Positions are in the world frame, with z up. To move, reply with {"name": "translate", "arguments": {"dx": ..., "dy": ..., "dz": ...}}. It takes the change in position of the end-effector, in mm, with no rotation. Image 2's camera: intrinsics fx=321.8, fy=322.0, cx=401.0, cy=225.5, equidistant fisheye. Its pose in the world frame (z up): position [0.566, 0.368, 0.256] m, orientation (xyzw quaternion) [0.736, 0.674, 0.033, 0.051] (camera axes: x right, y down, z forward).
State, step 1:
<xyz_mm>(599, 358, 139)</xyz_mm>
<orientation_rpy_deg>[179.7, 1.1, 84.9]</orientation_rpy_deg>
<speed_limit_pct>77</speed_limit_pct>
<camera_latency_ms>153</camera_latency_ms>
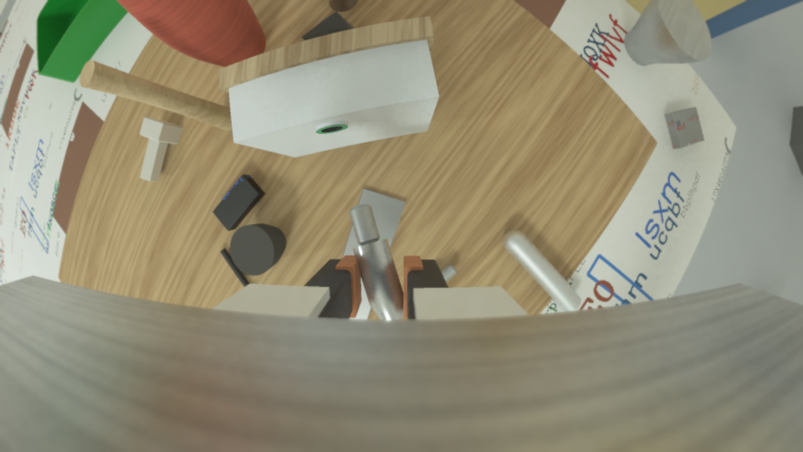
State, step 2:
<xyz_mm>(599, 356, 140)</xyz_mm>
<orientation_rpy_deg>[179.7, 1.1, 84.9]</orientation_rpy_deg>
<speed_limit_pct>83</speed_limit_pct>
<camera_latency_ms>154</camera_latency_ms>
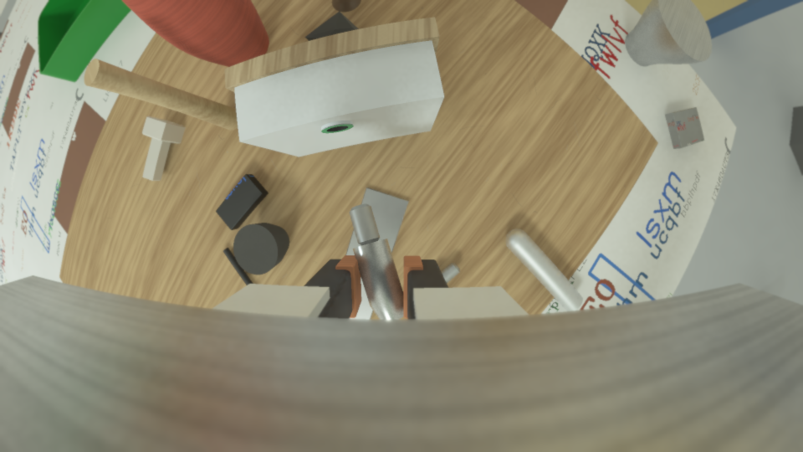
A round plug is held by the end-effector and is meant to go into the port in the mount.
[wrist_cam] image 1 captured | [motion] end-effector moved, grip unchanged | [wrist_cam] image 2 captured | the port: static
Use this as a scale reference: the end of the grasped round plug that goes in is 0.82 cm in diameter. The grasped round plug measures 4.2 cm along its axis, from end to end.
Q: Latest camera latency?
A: 154 ms

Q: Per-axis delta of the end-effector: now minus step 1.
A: (0, -2, 1)
